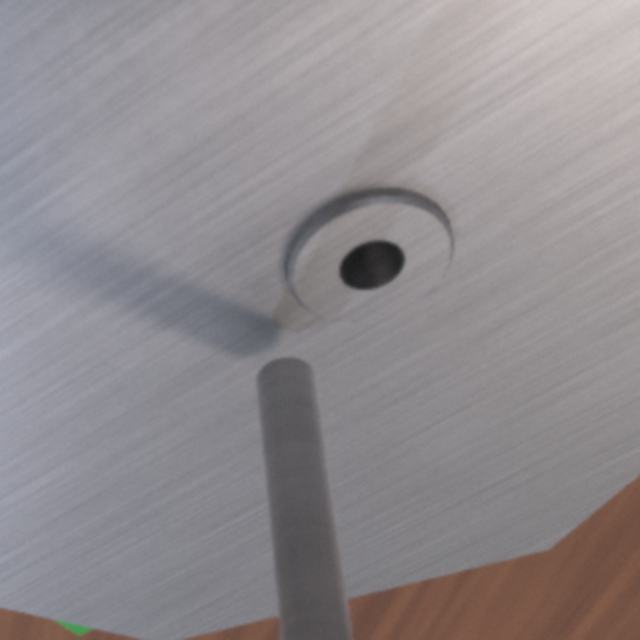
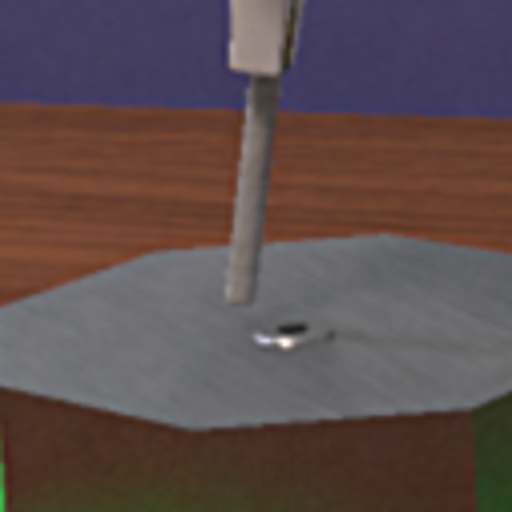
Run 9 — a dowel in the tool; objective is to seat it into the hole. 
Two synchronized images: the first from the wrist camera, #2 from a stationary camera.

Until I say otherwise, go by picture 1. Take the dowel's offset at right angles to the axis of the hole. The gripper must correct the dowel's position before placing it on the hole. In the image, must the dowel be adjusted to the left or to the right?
To the right

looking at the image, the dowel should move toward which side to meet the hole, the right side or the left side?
the right side

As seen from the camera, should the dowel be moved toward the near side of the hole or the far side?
near

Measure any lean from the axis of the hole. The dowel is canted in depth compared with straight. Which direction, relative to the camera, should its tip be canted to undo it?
Toward the camera

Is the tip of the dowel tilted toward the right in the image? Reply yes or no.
yes

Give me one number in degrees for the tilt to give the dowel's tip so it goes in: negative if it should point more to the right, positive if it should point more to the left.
+4°
